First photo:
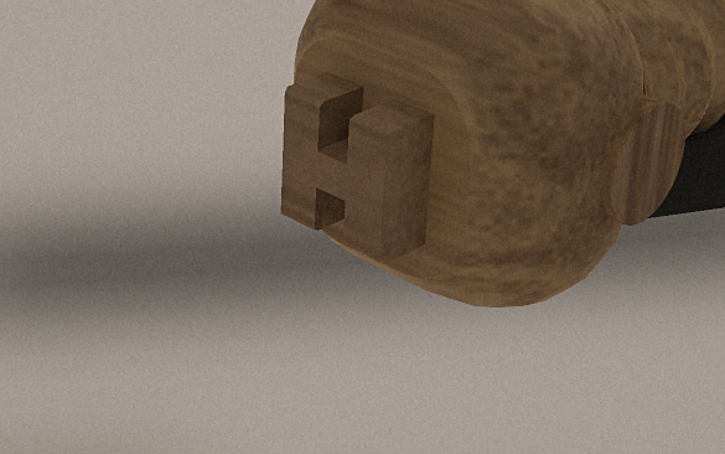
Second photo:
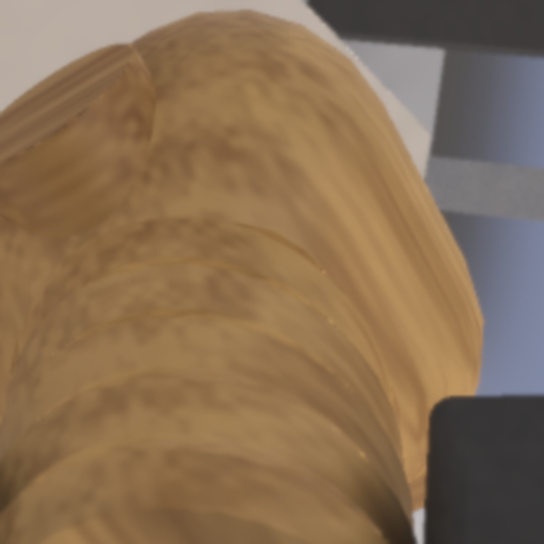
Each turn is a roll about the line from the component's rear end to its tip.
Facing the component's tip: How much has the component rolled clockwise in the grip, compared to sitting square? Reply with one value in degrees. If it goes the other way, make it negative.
+28.7
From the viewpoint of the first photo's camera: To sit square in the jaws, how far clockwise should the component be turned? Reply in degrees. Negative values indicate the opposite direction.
-28.7
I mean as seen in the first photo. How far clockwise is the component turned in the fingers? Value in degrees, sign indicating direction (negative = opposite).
+28.7
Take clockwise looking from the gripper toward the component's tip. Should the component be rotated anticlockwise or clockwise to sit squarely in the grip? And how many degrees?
28.7° clockwise
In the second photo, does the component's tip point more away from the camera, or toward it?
Away
